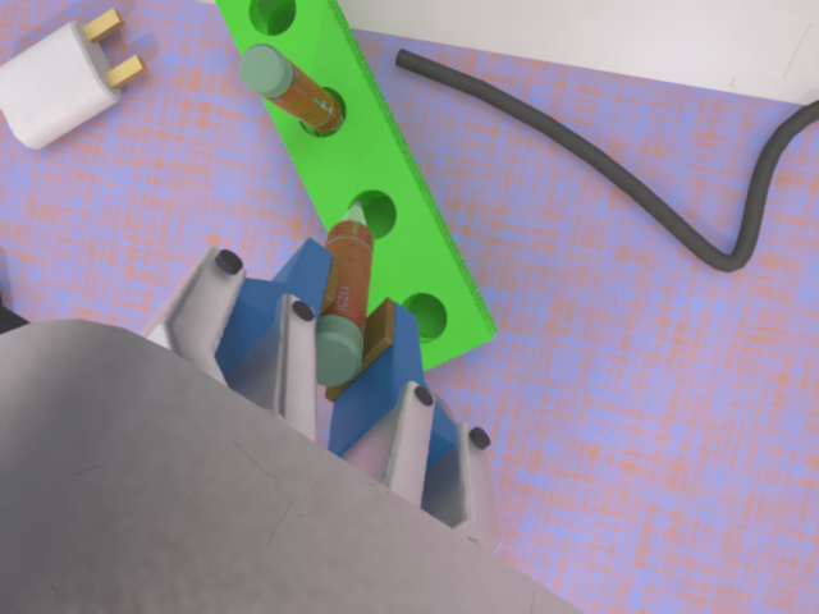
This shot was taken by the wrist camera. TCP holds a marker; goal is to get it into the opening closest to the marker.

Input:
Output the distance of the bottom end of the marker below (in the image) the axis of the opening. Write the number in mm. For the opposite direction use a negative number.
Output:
-2

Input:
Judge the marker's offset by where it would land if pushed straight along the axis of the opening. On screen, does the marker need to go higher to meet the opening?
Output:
No

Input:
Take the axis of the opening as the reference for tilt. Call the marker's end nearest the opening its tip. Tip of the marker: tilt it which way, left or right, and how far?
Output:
9° to the right

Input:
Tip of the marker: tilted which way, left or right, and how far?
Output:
9° to the left

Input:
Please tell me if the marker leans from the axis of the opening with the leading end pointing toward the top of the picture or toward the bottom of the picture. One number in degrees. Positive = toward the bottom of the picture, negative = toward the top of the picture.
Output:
-26

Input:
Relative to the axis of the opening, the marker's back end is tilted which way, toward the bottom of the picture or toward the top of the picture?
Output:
down
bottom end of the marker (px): [357, 202]
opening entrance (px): [371, 214]
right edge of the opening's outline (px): [396, 214]
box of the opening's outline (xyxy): [347, 189, 396, 240]
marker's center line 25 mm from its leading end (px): [351, 234]
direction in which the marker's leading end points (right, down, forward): [0.00, -0.50, 0.87]
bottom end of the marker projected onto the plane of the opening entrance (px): [377, 209]
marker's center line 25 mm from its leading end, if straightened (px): [335, 194]
